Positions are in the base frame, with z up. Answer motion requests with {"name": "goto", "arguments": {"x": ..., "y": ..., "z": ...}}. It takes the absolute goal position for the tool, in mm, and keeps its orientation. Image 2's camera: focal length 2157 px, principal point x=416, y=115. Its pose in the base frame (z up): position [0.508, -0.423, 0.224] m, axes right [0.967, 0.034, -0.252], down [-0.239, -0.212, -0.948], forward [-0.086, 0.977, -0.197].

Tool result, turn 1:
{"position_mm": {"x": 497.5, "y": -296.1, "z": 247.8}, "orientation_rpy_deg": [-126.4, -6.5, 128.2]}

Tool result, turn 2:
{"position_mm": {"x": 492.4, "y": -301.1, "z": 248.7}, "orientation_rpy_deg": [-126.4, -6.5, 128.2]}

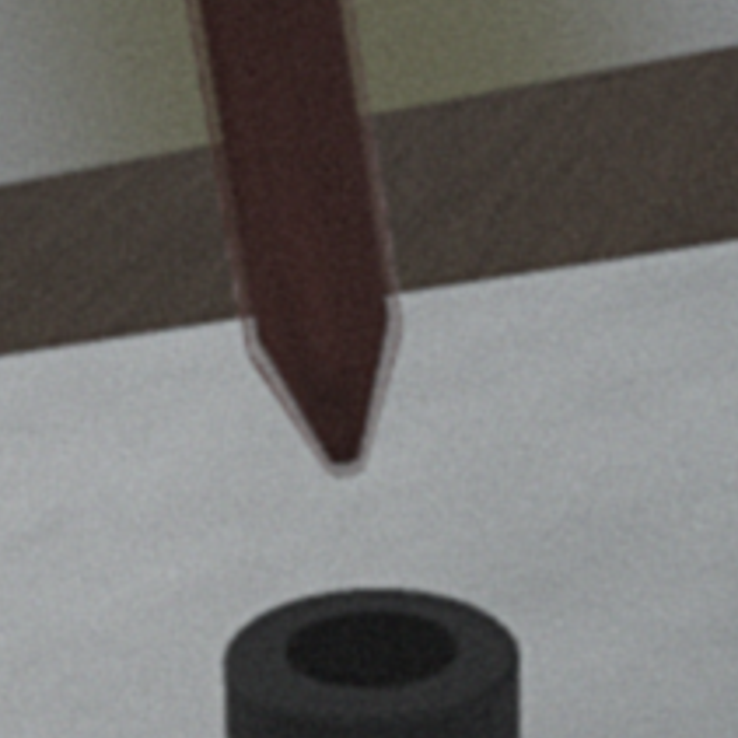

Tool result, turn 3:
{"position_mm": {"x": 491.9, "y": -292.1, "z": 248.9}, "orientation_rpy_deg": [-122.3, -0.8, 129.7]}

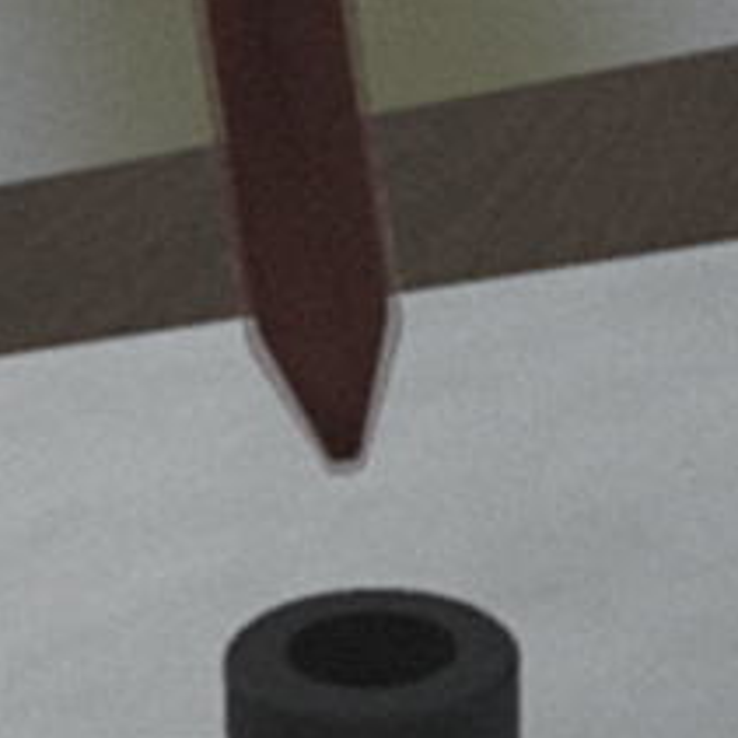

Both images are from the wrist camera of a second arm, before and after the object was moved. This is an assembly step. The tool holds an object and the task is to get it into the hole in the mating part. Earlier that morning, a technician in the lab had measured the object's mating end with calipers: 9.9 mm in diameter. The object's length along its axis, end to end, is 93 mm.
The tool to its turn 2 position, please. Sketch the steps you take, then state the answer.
Now at {"x": 491.9, "y": -292.1, "z": 248.9}
Move by {"x": 0.5, "y": -9.0, "z": -0.2}
x: 491.9 + 0.5 = 492.4
y: -292.1 - 9.0 = -301.1
z: 248.9 - 0.2 = 248.7
Answer: {"name": "goto", "arguments": {"x": 492.4, "y": -301.1, "z": 248.7}}

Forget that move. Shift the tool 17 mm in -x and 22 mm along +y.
{"name": "goto", "arguments": {"x": 474.9, "y": -270.1, "z": 248.9}}

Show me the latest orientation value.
[-122.3, -0.8, 129.7]
